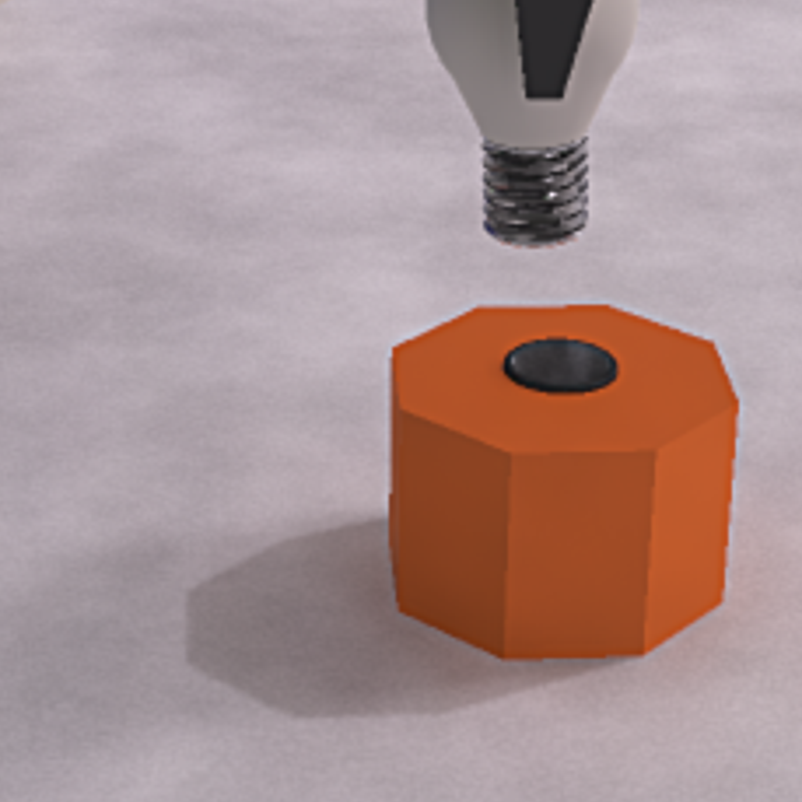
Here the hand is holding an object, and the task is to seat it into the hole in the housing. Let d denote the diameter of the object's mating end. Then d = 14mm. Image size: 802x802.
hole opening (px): (561, 361)
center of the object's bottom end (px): (536, 228)
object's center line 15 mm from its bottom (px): (534, 120)
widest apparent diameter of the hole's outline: 98 px
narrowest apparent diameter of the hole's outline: 42 px
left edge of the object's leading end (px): (484, 228)
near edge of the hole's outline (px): (560, 383)
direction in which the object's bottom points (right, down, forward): [0.03, 0.89, 0.46]
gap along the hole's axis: 38.6 mm
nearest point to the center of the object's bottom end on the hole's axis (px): (571, 122)
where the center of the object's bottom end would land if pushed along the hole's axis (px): (525, 487)
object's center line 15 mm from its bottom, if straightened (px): (540, 120)
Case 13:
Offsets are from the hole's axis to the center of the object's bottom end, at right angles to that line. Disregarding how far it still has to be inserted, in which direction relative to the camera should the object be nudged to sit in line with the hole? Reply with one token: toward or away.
away
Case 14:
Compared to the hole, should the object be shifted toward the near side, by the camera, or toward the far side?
Toward the far side, 40.5 mm.
